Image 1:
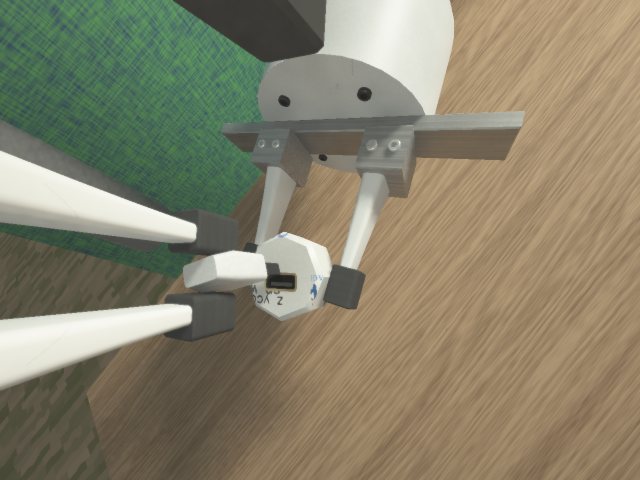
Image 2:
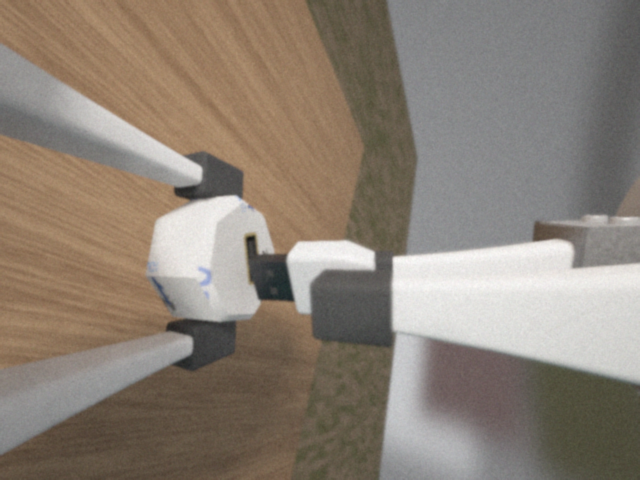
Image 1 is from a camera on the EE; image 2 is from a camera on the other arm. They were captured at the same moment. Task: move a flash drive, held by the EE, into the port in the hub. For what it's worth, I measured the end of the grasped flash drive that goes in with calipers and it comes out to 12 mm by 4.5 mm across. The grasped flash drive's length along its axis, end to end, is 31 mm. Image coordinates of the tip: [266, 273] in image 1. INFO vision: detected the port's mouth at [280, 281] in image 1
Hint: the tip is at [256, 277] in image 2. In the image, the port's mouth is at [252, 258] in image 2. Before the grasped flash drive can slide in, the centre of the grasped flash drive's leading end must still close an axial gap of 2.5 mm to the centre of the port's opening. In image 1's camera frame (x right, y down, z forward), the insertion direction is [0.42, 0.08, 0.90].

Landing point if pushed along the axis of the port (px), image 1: [270, 273]

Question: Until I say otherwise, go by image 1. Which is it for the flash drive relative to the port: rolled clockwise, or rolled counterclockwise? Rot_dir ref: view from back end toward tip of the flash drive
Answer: Counterclockwise

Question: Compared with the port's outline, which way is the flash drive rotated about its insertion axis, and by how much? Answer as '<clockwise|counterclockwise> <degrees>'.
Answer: counterclockwise 15

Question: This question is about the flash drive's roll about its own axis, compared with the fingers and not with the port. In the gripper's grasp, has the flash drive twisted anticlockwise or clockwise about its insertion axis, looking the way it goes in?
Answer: Anticlockwise

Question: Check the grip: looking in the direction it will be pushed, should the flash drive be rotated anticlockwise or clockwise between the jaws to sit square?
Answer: It should be rotated clockwise between the jaws.

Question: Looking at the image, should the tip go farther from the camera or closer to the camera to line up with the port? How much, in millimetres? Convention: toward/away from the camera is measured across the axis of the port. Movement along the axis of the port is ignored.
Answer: Closer, 4.4 mm

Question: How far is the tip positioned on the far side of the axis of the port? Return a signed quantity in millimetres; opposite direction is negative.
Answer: 4.4
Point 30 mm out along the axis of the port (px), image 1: [220, 284]
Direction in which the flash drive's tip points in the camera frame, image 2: [-0.95, 0.00, 0.31]
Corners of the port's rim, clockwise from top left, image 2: [245, 236], [255, 234], [259, 277], [250, 283]
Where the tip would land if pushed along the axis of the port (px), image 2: [248, 276]
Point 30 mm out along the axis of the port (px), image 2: [361, 258]
